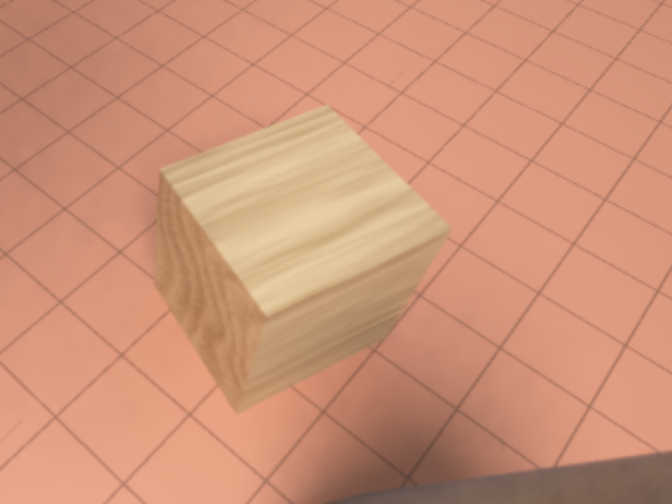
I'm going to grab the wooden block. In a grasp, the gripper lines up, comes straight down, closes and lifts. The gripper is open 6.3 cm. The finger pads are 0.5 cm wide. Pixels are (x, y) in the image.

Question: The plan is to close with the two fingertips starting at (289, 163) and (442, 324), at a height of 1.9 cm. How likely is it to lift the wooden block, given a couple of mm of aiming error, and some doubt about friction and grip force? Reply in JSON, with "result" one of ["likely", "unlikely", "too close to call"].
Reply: {"result": "too close to call"}
